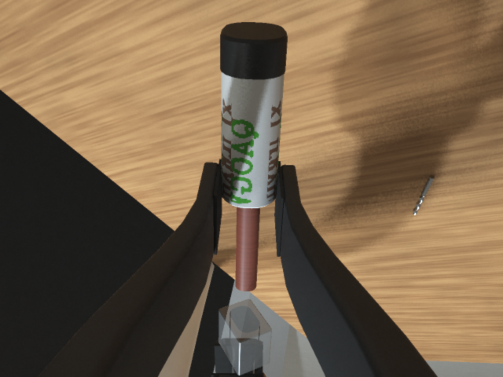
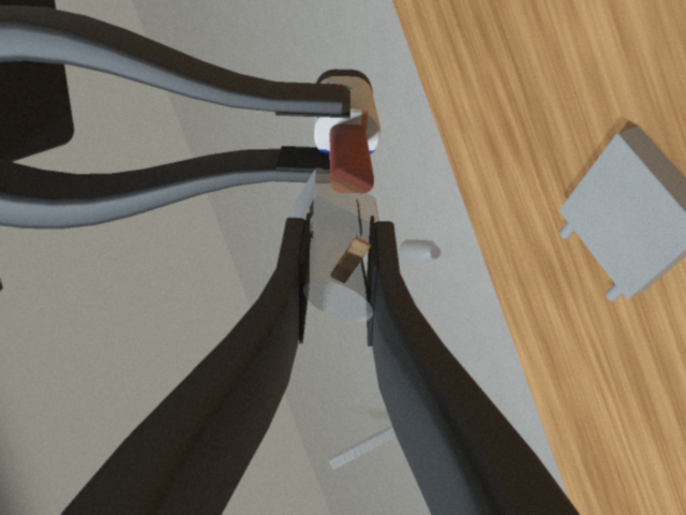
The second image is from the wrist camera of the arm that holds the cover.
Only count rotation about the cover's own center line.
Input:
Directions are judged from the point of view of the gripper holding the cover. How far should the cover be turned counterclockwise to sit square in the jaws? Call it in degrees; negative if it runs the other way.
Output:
28
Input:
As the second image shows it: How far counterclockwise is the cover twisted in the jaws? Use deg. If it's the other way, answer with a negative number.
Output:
-28
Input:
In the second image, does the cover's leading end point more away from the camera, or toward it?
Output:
away
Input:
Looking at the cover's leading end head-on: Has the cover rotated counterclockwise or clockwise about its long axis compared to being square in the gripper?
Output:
counterclockwise
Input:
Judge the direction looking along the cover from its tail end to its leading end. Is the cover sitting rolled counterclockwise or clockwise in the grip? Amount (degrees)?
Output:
28° clockwise
